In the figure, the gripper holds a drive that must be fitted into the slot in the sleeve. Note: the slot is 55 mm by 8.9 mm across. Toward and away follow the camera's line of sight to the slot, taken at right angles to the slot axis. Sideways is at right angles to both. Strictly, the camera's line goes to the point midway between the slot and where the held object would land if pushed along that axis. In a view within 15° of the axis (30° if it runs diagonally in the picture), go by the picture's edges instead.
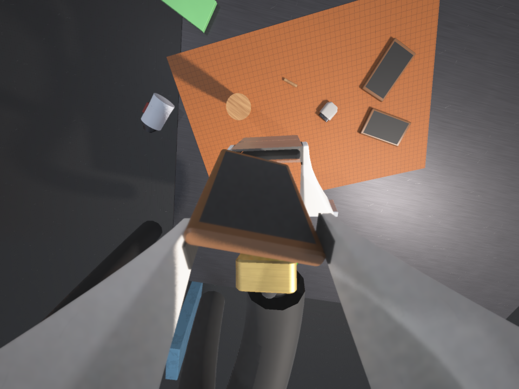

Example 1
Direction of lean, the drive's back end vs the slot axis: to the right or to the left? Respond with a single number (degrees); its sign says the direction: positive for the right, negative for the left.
9.3
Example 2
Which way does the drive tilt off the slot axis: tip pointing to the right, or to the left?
left
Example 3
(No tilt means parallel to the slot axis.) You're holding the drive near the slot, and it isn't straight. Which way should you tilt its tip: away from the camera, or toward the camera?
away
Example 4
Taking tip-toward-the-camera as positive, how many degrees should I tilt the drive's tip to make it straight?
-1.8 degrees
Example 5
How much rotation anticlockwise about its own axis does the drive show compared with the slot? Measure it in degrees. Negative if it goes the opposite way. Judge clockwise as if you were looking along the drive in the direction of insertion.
-19.3
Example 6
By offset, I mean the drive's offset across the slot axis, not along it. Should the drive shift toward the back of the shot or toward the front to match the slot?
Toward the front
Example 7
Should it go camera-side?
Yes.
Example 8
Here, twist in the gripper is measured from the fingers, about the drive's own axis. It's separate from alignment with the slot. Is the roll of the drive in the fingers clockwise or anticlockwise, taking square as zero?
clockwise
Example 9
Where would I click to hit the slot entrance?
(265, 155)
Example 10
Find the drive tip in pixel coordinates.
(255, 161)
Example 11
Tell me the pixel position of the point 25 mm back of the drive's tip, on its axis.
(255, 174)
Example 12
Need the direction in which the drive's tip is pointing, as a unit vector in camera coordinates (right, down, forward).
[-0.03, -0.49, 0.87]
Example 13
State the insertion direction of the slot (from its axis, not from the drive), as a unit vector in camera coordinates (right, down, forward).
[0.11, -0.41, 0.90]
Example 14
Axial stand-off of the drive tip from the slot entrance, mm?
Unclear when looking along the axis: probably 0 to 17 mm. A look from the side would help.
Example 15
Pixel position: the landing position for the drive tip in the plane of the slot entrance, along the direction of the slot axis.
(256, 157)
